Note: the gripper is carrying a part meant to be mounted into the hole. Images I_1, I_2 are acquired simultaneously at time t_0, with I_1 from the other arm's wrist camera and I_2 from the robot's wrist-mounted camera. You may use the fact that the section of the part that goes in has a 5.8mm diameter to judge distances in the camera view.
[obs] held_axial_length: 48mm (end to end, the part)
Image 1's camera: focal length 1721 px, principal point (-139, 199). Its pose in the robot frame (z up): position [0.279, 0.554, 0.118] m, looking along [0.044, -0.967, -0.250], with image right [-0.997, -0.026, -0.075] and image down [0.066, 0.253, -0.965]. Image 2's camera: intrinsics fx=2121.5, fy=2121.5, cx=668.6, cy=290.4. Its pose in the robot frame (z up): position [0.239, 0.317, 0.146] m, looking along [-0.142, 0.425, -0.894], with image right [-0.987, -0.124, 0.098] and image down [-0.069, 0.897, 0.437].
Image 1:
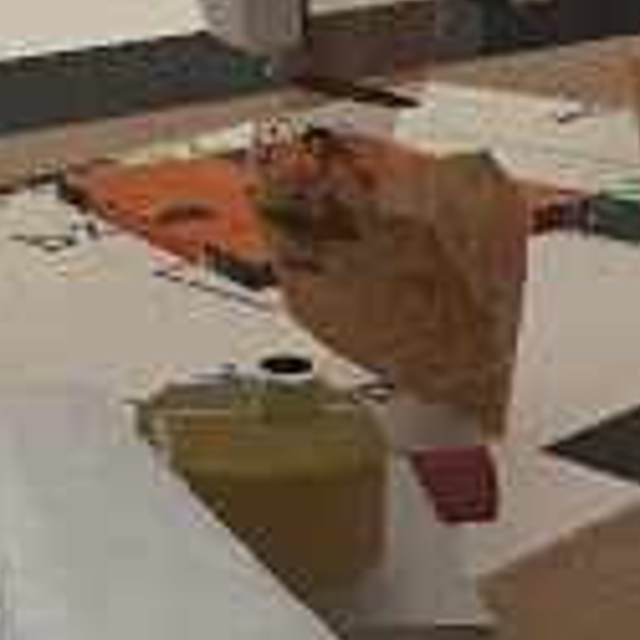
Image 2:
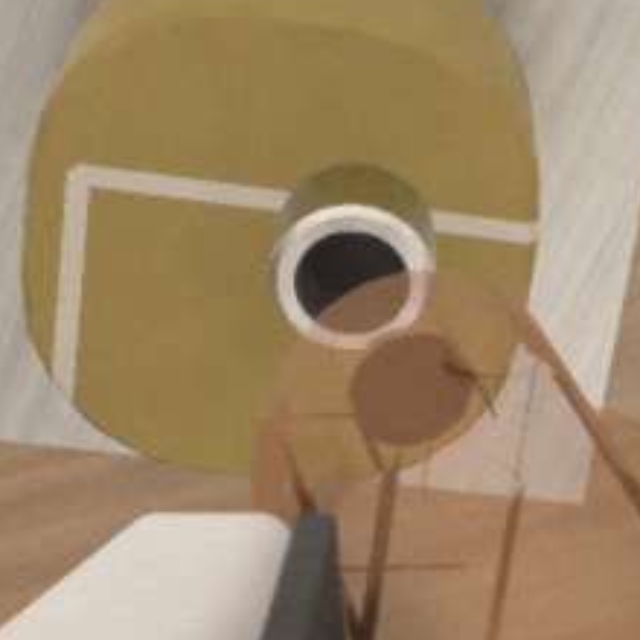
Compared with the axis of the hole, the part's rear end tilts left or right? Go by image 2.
right
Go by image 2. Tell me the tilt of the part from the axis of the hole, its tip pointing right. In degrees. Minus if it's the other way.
-14
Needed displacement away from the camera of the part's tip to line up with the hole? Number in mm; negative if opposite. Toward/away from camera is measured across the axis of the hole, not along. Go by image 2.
2.0
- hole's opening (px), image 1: (286, 365)
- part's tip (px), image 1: (300, 265)
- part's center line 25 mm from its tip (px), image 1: (351, 53)
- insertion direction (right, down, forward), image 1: [0.08, 0.97, 0.25]
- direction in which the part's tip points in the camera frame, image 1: [-0.17, 0.96, 0.24]
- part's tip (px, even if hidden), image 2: (391, 351)
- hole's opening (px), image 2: (352, 283)
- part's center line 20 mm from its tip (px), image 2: (507, 581)
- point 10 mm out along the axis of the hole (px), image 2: (344, 374)
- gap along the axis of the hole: 11.2 mm
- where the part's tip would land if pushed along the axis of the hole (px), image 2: (395, 250)
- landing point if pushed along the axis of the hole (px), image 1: (301, 358)
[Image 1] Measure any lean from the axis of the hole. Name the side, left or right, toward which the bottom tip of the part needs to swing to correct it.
right
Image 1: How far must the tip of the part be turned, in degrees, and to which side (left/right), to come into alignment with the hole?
13 degrees, right
